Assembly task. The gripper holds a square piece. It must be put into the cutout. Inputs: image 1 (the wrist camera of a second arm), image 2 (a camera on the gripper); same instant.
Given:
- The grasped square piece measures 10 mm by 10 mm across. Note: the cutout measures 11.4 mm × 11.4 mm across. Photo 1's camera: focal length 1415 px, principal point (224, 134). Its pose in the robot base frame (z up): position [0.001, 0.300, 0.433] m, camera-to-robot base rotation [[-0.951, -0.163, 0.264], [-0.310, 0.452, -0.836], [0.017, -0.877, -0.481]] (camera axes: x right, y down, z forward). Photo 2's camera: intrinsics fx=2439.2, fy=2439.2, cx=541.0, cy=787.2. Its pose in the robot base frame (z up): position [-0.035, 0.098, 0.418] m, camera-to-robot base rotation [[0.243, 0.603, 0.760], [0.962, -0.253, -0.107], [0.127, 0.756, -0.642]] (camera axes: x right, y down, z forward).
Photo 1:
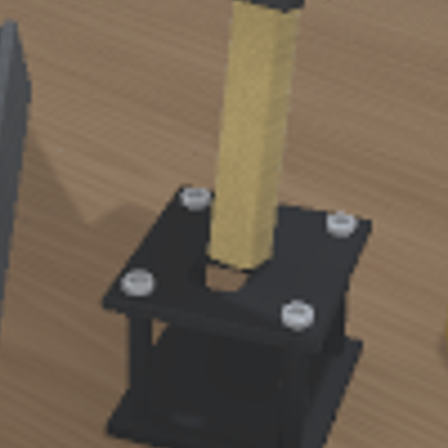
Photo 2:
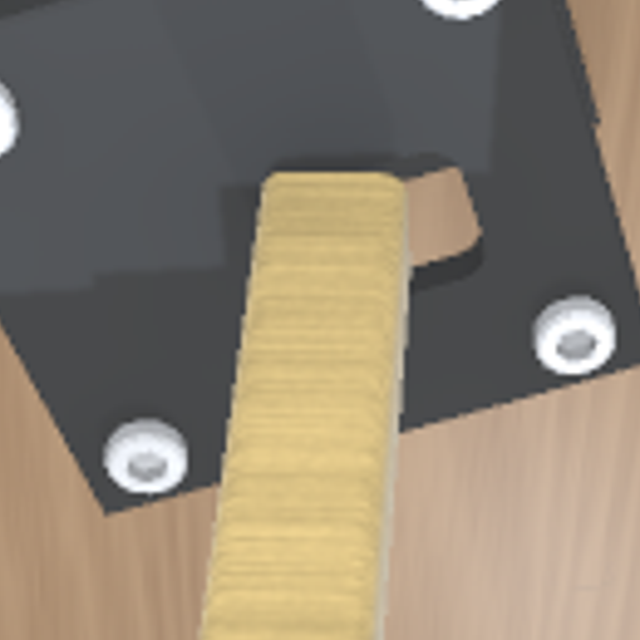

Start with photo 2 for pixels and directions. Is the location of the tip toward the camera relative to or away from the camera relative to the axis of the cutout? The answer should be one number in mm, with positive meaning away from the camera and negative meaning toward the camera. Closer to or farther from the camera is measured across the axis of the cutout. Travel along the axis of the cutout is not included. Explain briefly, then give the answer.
Photo 2: tip at (337, 232), cutout at (395, 230)
Photo 1: tip at (239, 254), cutout at (219, 272)
Let g be the gap along the axis, d the offset away from photo 2's camera, and s the offset to the right in photo 2
s ≈ -4.1 mm
In photo 2 it looks -0.4 mm out along the axis: 0.6 g + 0.8 d + 0.02 s = -0.4
In photo 1 it looks 4.0 mm across the axis (right is positive): -0.88 d - 0.48 s = 4.0
Solving: g = 2.5 mm, d = -2.3 mm
So: -2.3
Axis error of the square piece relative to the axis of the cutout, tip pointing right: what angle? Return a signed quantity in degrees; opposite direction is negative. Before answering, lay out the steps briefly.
Tip at (337, 232)
30 mm back along its center line: (305, 531)
If it were straight, that would be at (373, 529)
The difference has a component of 67.2 px left
At about 16.23 px/mm, that's 67.2 / 16.23 = 4.1 mm
Its back end leans asin(4.1 / 30) = 8° that way, so its tip points right
So: +8
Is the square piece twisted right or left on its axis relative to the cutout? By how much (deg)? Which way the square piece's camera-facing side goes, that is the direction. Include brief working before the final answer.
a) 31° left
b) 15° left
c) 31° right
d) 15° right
Across its tip, its midline runs from (265, 231) to (409, 234)
Matched to the cutout, that would run from (269, 246) to (406, 218)
So it's rolled about 15° right
So: d
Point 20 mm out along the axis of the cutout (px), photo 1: (220, 184)
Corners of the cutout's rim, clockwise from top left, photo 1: (201, 251), (255, 262), (238, 293), (182, 282)
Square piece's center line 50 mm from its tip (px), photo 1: (266, 13)
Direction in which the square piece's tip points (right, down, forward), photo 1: [-0.09, 0.92, 0.37]
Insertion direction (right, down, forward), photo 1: [-0.02, 0.88, 0.48]
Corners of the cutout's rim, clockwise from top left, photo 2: (293, 190), (451, 143), (493, 270), (343, 313)
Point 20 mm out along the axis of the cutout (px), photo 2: (423, 416)
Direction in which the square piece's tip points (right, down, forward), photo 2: [0.01, -0.76, 0.65]
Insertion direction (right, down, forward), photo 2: [-0.13, -0.76, 0.64]
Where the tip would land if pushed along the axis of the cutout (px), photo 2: (334, 210)
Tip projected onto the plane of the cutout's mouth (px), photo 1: (239, 265)
